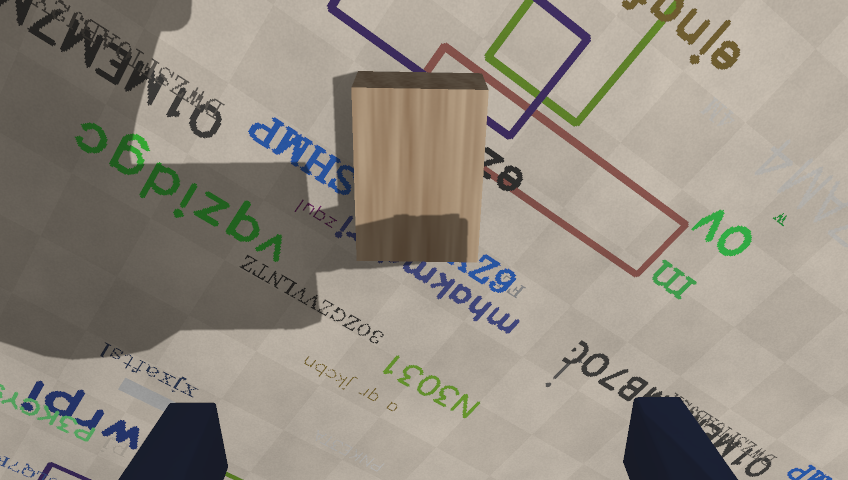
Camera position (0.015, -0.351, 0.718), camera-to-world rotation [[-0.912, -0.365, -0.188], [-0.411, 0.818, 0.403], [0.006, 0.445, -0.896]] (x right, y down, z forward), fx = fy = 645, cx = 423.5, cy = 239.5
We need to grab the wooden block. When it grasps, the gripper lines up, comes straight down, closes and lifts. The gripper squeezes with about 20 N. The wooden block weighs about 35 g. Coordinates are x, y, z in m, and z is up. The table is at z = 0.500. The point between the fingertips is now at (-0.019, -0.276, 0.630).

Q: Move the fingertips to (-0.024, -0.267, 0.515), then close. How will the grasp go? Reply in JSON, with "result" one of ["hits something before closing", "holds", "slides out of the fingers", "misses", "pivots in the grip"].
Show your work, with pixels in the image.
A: Open fingertips: (318, 220) and (529, 218)
Their height above the table: 0.015 m
Way in: clear.
The fingers overlap it by 0.008 m from their tips.
Width at the pads: 0.040 m
Once gripped, the pads press on it head-on.
Weight: about 35 g
Center of mass: (418, 168), 0.018 m horizontally from the middle of where it's gripped
The pads can hold that.
Answer: {"result": "holds"}

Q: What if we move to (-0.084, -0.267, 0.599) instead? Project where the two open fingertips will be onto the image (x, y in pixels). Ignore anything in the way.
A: (497, 450) and (792, 447)
